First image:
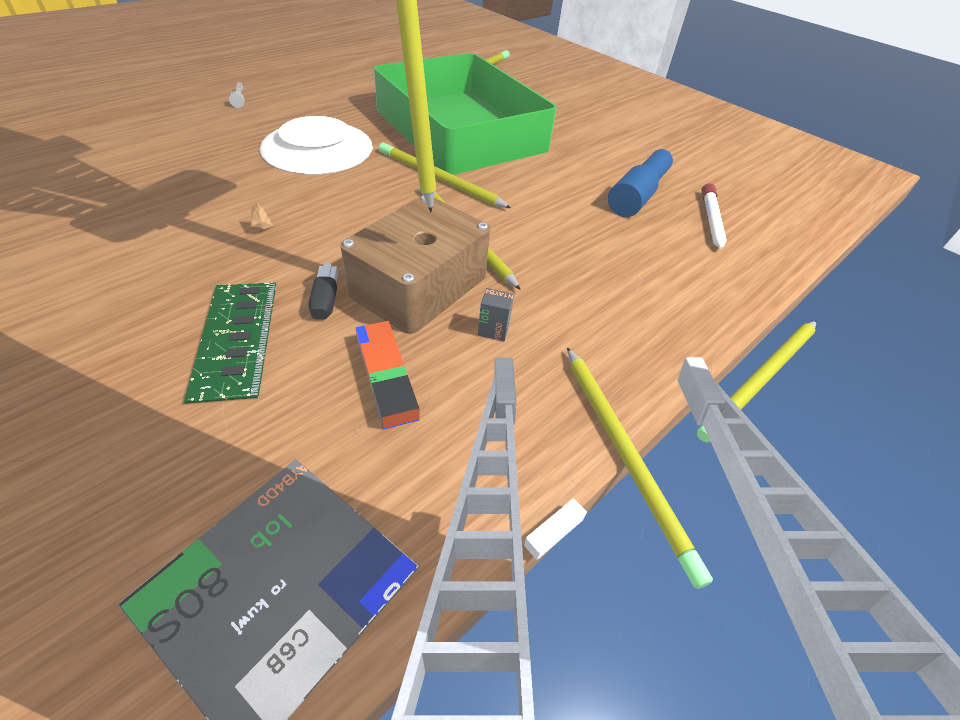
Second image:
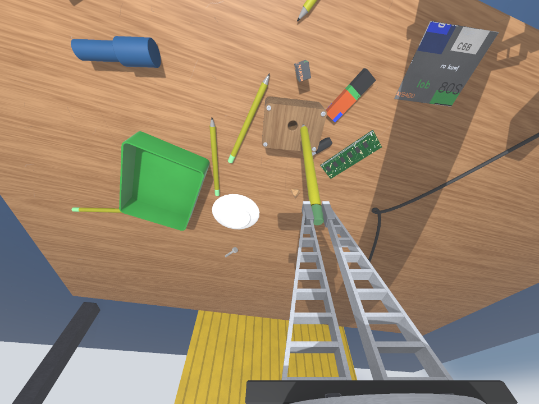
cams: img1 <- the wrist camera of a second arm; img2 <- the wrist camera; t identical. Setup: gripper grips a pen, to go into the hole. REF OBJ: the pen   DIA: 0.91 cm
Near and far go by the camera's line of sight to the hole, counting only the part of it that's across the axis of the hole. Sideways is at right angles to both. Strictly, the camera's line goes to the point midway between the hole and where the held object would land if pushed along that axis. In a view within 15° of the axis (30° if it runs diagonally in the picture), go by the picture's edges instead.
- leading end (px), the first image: (430, 212)
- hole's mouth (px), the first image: (425, 238)
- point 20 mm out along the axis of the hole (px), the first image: (424, 210)
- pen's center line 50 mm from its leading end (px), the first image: (420, 121)
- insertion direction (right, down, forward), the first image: [-0.07, 0.67, 0.74]
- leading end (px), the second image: (303, 124)
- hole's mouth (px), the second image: (292, 125)
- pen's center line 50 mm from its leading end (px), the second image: (306, 147)
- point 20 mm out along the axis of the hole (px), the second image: (294, 131)
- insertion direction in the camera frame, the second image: [0.00, -0.63, 0.77]
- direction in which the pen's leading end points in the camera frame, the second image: [0.04, -0.75, 0.66]
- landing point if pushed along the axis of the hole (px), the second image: (300, 117)
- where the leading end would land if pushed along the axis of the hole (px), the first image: (430, 251)
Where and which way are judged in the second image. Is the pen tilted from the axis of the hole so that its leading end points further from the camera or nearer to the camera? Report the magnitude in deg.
nearer, 7°
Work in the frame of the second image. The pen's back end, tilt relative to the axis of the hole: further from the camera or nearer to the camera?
further
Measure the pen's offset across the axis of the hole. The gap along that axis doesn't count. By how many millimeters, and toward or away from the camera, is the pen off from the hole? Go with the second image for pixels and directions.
6.7 mm toward the camera.
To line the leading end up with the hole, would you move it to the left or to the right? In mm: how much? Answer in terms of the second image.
left, 13.1 mm
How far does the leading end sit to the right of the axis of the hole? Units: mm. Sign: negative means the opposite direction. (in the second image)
13.1
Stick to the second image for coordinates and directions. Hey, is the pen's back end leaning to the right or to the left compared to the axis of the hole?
left
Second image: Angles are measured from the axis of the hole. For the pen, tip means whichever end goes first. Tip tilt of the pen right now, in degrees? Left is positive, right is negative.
-6°
